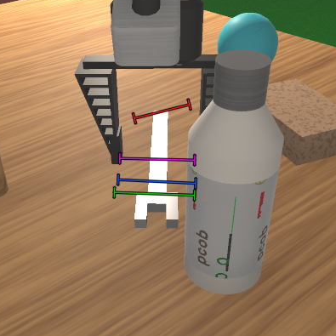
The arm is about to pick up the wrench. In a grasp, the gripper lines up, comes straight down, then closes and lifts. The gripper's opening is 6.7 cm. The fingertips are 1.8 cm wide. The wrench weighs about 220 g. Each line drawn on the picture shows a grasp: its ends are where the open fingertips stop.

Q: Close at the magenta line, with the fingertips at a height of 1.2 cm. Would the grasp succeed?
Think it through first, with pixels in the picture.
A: Open fingertips: [119, 158] and [194, 160]
Way in: clear.
Between the pads: nothing. They close 0.3 cm short of it.
Answer: No
